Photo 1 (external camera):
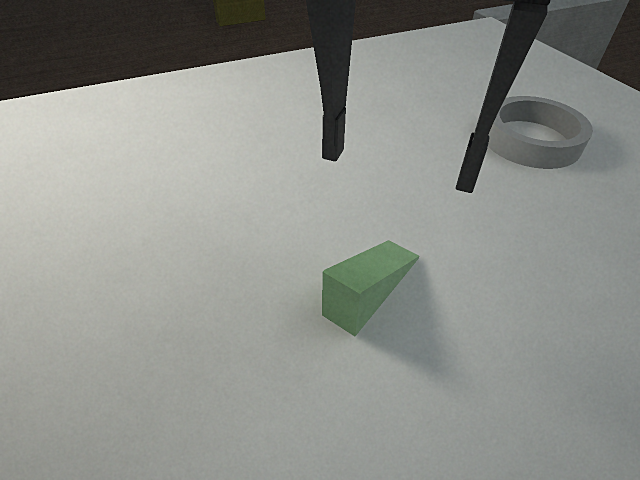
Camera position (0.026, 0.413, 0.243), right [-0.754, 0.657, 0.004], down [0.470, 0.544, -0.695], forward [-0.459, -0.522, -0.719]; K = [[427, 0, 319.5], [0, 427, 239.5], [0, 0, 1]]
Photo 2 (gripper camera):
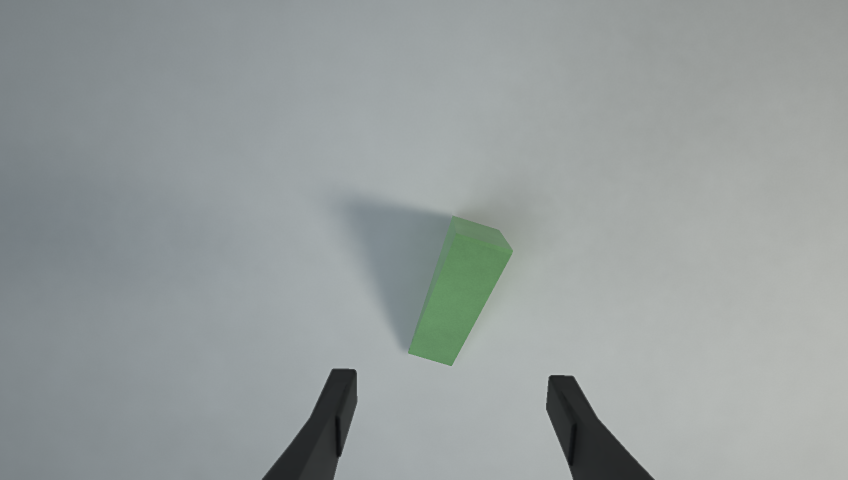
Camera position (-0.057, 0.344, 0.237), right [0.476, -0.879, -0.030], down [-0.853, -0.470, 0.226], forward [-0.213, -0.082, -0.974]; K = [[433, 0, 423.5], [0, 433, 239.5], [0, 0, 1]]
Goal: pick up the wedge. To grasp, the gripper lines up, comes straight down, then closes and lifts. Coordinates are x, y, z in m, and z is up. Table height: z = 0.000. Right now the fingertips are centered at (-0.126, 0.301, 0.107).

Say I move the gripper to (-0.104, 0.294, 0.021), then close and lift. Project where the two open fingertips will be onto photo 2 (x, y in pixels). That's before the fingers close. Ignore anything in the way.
(417, 265) and (539, 268)

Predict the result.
It's held firmly, and lifts cleanly.
